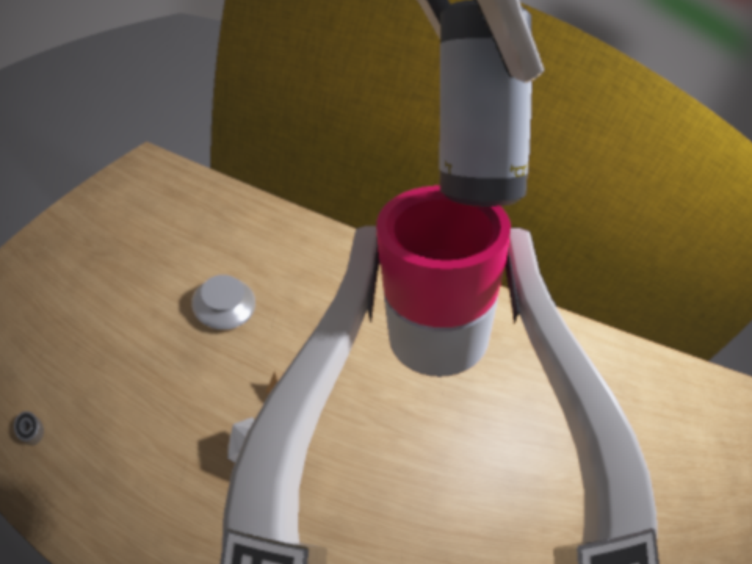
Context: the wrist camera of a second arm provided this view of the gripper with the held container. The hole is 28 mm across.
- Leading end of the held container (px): (482, 196)
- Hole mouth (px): (443, 221)
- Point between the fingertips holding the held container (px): (488, 60)
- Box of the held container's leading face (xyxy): [446, 188, 518, 206]
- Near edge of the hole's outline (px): (439, 254)
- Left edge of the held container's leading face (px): (446, 195)
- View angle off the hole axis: 53 degrees
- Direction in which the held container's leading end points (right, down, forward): [0.00, 0.94, 0.33]
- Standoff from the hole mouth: 3.6 mm
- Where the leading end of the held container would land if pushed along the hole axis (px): (481, 206)
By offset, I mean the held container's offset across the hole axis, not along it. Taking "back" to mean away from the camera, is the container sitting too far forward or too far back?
too far back
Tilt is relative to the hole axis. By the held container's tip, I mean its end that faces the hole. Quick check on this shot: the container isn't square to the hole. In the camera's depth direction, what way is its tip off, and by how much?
Toward the camera, 19°
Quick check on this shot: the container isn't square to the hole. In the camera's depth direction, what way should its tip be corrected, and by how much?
Away from the camera, 19°
